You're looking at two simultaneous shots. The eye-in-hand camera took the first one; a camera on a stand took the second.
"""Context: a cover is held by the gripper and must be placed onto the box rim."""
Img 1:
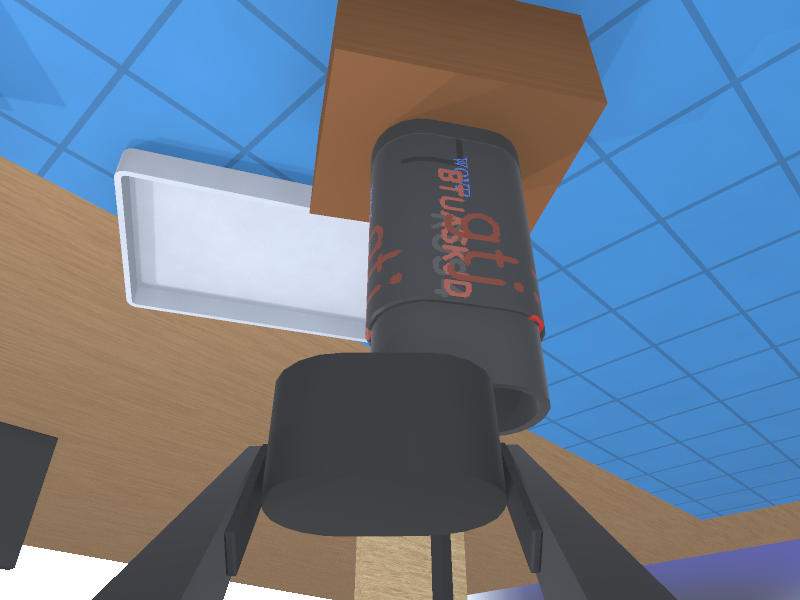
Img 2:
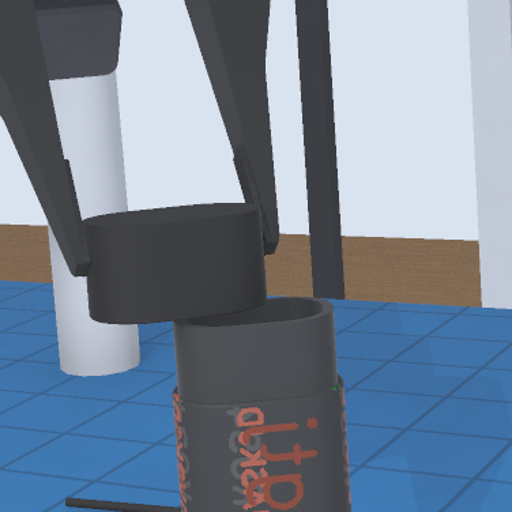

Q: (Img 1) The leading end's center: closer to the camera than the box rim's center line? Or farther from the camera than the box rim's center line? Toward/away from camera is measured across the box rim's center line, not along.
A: Closer
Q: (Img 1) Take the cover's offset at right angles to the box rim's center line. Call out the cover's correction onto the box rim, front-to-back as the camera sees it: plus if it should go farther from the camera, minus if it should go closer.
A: +11.0 mm
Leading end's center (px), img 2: (178, 308)
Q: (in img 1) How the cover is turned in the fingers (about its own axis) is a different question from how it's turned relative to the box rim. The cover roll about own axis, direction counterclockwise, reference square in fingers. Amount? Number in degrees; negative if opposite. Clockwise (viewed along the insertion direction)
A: 0
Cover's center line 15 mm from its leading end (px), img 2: (174, 251)
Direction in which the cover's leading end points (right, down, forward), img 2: [0.07, 0.99, 0.07]
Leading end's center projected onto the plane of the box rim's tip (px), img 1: (384, 389)
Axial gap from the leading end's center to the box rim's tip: 1.2 mm
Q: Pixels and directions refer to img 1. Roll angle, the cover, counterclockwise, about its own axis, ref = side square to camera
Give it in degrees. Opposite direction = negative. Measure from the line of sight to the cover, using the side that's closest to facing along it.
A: 0
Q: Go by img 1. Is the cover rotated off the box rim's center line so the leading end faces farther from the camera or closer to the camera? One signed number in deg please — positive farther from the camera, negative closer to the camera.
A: 3
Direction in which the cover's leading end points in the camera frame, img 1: [-0.01, -0.78, 0.62]
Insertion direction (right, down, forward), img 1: [0.00, -0.82, 0.58]
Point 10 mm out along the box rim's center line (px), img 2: (250, 274)
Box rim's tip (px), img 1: (459, 409)
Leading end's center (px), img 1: (384, 394)
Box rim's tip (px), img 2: (253, 312)
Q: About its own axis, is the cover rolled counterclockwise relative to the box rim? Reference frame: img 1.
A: Yes
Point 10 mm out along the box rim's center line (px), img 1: (462, 450)
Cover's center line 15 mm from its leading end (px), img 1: (384, 459)
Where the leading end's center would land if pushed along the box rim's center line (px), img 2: (178, 312)
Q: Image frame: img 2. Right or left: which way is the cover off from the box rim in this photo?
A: It's off to the left.
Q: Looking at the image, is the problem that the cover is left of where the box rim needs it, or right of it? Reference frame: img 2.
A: It's left of it.
